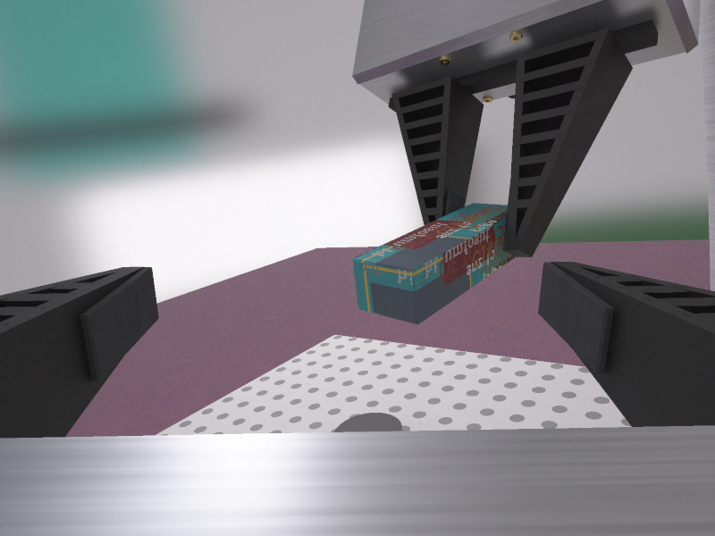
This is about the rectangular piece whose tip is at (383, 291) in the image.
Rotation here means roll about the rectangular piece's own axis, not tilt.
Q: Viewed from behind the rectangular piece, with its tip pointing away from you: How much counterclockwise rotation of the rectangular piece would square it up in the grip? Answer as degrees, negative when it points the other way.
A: -8
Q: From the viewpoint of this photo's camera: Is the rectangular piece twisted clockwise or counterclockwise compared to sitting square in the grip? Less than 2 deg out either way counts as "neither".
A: clockwise
